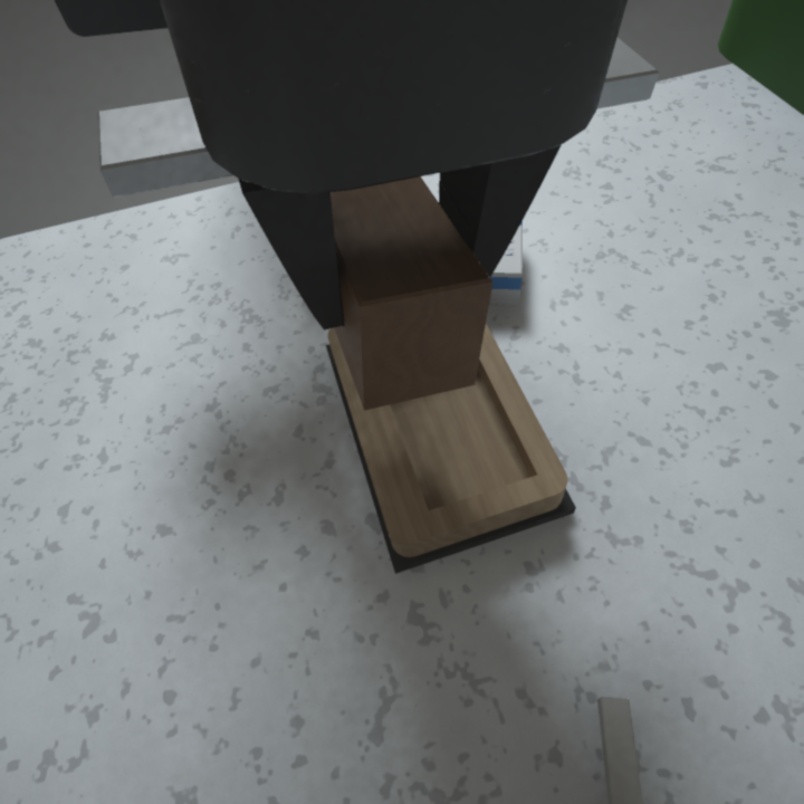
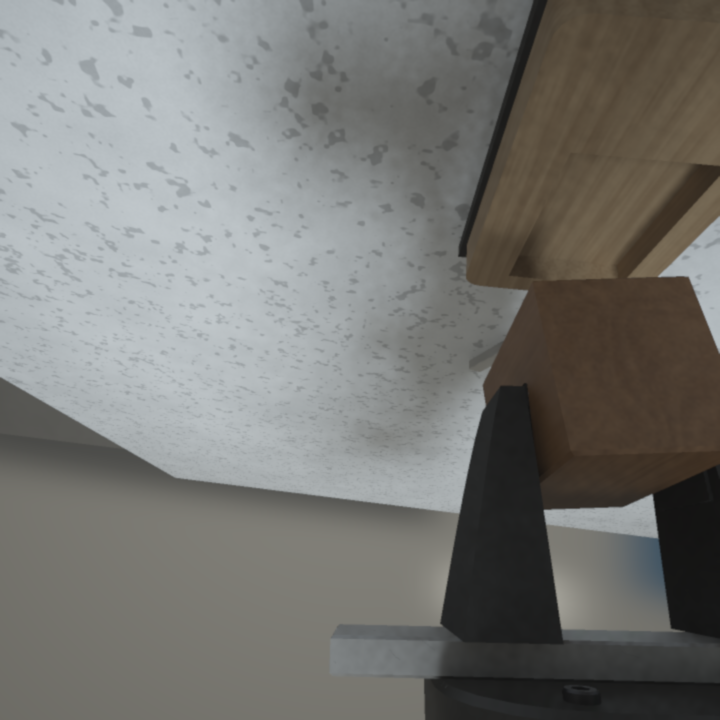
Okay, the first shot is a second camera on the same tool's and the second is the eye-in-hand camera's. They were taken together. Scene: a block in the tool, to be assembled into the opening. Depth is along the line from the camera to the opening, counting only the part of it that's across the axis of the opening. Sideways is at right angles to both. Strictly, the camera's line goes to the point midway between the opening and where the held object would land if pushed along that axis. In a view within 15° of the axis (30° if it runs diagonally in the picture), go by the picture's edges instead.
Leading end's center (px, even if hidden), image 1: (393, 338)
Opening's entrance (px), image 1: (453, 423)
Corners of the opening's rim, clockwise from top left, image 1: (380, 378), (474, 349), (537, 474), (428, 510)
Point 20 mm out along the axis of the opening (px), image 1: (452, 388)
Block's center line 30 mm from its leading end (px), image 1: (394, 247)
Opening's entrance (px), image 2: (598, 230)
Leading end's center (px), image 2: (566, 337)
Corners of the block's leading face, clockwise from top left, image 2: (534, 280), (682, 276), (589, 377), (485, 381)
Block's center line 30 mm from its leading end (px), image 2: (598, 464)
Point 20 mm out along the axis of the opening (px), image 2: (603, 293)
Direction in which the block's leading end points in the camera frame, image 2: [-0.03, -0.89, 0.46]
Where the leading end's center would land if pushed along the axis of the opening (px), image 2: (560, 203)
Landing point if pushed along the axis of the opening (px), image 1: (405, 413)

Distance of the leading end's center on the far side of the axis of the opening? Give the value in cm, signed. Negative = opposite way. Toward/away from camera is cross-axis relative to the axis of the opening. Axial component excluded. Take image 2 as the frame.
-1.4

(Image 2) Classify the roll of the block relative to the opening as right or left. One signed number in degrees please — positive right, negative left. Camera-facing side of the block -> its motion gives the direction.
-1

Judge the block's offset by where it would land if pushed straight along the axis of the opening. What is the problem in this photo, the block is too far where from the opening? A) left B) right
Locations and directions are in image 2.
A

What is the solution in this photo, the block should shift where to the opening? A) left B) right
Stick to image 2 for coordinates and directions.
B

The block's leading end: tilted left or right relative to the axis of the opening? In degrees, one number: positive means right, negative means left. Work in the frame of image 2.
-10
